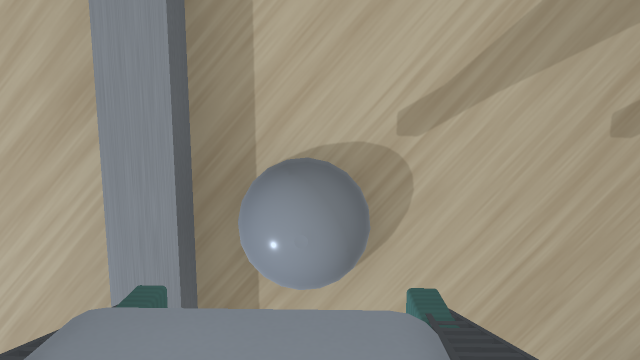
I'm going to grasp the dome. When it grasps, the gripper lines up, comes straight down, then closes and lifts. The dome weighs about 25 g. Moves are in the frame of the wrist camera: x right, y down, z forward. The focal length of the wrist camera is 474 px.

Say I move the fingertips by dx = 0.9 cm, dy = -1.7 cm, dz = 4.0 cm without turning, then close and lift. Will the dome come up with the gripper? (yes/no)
no

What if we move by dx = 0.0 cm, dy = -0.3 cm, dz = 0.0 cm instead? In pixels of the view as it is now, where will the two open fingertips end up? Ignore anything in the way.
[167, 290] and [405, 293]

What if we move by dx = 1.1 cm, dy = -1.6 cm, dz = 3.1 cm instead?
[226, 232] and [420, 234]

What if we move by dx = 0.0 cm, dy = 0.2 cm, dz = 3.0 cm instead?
[195, 284] and [390, 286]

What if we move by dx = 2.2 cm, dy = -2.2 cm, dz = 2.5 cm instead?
[256, 215] and [457, 217]

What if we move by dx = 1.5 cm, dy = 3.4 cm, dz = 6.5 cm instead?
[253, 341] and [414, 343]

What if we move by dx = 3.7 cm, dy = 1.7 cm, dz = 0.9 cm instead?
[297, 349] and [521, 351]

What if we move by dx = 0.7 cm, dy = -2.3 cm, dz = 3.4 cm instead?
[219, 212] and [409, 214]

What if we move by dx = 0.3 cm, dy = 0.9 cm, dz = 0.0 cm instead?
[176, 331] and [414, 333]
